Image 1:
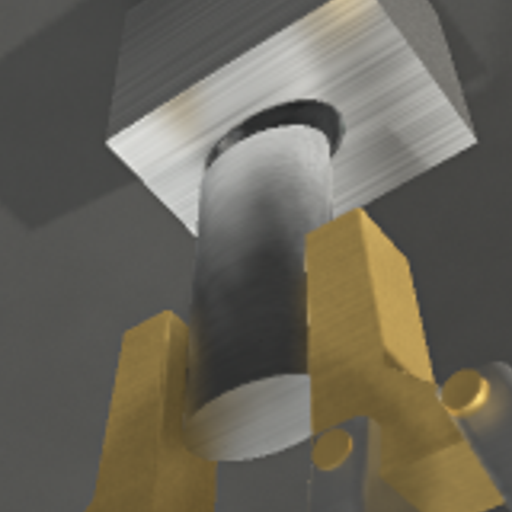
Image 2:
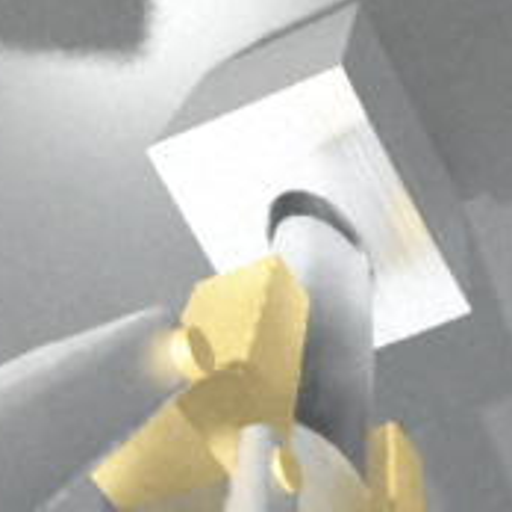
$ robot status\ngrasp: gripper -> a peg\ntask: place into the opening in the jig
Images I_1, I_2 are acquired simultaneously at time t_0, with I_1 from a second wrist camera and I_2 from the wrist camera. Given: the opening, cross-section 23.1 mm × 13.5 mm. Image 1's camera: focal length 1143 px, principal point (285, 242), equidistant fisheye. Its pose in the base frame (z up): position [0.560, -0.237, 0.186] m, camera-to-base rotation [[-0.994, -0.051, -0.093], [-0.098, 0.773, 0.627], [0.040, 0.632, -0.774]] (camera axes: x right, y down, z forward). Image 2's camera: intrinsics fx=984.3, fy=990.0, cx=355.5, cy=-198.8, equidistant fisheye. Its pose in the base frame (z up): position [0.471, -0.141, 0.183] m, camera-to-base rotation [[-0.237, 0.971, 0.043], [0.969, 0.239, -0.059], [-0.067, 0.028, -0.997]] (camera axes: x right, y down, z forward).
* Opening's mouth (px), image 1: (273, 151)
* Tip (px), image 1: (263, 170)
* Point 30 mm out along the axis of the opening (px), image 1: (281, 280)
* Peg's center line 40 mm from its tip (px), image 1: (261, 368)
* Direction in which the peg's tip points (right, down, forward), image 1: [-0.01, -0.67, 0.74]
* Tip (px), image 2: (324, 273)
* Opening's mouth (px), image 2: (319, 254)
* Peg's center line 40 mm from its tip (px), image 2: (306, 438)
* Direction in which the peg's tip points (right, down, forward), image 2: [0.02, -0.07, 1.00]
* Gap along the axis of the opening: 3 mm
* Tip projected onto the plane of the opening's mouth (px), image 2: (325, 264)
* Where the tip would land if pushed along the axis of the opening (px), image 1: (263, 158)
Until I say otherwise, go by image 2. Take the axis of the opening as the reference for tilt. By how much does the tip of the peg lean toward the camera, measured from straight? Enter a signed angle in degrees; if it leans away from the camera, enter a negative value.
2°
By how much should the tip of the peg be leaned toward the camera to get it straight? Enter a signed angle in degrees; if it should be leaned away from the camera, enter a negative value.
-2°
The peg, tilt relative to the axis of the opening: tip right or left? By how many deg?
Left, 3°
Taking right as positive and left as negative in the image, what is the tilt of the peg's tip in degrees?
-3°
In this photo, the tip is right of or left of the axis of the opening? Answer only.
Right
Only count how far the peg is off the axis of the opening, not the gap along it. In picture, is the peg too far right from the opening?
Yes
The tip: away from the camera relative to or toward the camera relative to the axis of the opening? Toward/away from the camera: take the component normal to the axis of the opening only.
Away
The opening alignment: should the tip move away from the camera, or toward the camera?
Toward
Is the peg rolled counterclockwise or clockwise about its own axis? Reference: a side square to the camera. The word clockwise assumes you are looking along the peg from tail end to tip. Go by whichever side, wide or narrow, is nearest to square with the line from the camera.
Counterclockwise
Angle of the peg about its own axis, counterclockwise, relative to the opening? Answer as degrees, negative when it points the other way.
2
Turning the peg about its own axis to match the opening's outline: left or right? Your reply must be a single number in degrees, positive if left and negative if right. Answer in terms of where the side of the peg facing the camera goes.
-2
